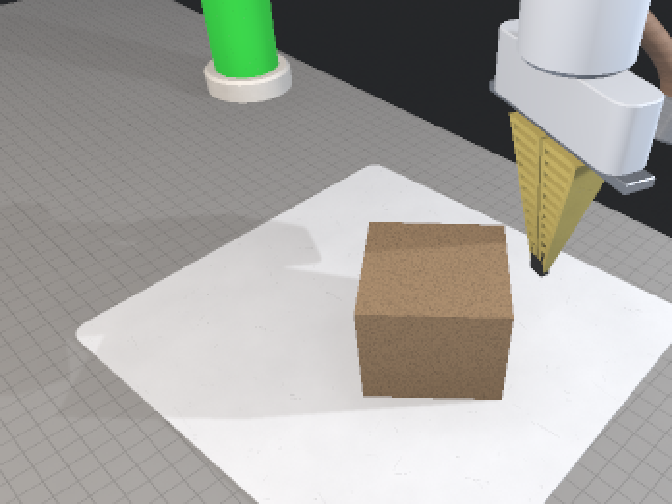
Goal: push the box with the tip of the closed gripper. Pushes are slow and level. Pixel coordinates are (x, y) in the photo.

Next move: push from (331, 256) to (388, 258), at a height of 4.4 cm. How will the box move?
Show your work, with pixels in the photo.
In the photo, it goes mostly right.
The center of mass is at (434, 309). Projected to the push's height, it's at (435, 297).
The push's line passes above the center of mass.
Pushing right, above the center of mass, turns it clockwise.
Answer: It slides, and turns clockwise by about 15° (seen from above).
